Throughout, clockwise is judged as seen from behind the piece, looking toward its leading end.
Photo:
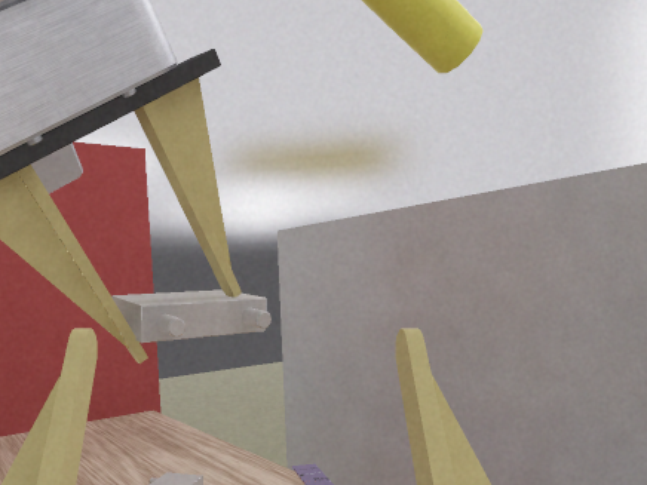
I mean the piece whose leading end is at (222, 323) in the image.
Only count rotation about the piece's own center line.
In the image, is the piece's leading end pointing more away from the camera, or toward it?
Toward
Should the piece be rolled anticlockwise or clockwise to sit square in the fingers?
Clockwise
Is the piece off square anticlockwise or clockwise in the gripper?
Anticlockwise
